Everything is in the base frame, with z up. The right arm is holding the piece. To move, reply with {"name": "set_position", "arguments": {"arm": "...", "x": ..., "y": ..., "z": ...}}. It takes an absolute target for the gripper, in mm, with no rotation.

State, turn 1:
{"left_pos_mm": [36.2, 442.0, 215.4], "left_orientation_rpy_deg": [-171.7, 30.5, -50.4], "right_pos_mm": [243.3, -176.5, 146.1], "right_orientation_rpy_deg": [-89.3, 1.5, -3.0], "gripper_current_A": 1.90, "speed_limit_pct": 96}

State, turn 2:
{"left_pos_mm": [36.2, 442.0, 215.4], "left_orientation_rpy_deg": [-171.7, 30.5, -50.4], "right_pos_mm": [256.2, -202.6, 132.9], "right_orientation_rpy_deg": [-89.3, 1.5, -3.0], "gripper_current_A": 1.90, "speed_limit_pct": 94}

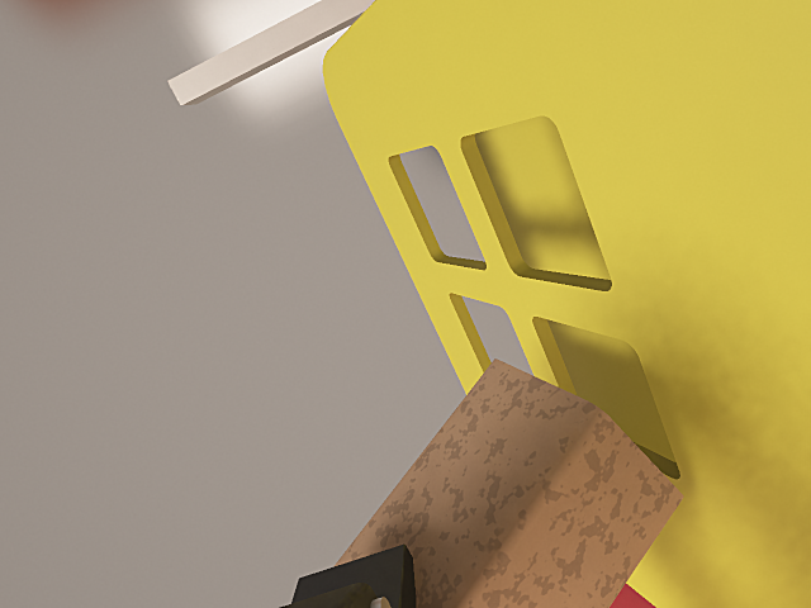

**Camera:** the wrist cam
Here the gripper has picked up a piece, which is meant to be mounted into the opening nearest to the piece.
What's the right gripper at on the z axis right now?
132.9 mm
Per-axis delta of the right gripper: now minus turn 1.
[12.9, -26.1, -13.2]
